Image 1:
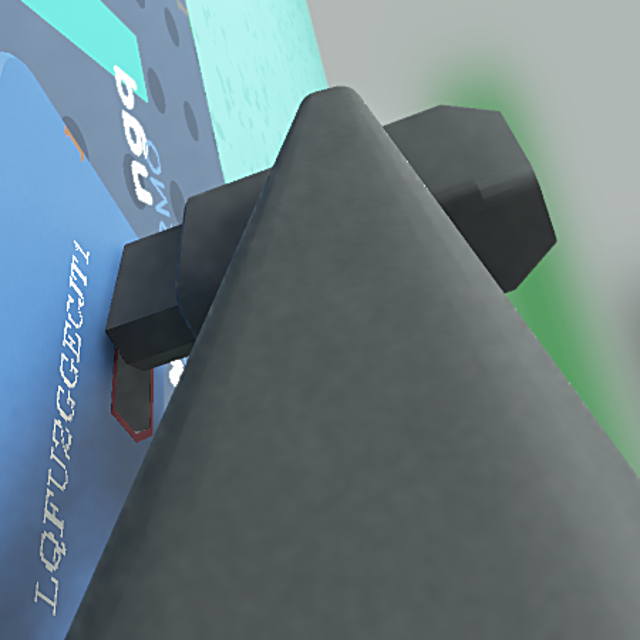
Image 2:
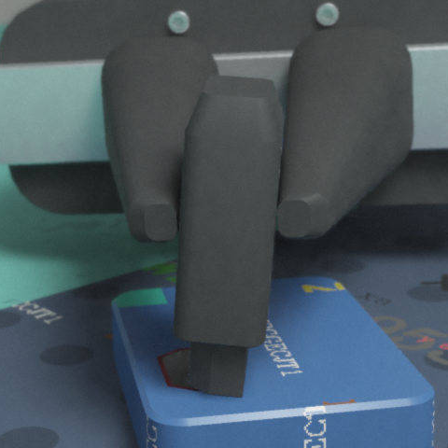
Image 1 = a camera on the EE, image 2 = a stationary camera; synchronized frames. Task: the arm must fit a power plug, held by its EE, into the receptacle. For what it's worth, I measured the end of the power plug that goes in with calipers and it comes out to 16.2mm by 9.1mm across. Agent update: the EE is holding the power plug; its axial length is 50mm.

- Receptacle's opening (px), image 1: [134, 363]
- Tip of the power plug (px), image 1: [130, 312]
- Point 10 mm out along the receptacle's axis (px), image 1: [213, 343]
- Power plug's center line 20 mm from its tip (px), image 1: [283, 259]
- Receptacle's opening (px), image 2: [194, 368]
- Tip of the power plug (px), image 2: [218, 374]
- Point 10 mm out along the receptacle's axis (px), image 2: [193, 314]
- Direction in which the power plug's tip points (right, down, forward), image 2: [-0.05, 0.96, 0.27]
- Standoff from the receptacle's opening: 0.6 mm
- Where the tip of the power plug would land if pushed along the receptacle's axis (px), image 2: [218, 378]
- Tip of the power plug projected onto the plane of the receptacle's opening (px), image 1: [126, 313]
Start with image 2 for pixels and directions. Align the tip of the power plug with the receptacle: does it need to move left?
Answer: Yes
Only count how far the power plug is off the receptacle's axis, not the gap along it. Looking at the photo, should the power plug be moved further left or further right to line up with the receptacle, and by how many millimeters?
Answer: Further left, 4.0 mm
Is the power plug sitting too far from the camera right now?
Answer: No
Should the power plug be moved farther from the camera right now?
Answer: Yes
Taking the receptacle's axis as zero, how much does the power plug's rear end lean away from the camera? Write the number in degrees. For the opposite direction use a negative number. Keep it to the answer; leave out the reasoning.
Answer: -1
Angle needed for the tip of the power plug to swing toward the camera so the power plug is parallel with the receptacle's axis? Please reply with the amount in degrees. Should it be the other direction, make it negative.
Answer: +1
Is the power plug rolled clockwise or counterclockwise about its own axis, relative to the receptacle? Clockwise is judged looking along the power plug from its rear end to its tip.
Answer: Clockwise
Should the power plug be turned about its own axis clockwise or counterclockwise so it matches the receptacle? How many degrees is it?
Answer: 15° counterclockwise
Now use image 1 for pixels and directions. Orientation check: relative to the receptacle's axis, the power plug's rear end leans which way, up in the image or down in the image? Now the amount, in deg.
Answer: 4° up
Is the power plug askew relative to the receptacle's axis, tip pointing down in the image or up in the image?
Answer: Down
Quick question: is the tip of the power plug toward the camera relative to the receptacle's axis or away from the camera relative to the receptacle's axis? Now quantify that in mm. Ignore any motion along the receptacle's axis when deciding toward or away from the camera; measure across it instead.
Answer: 0.4 mm away
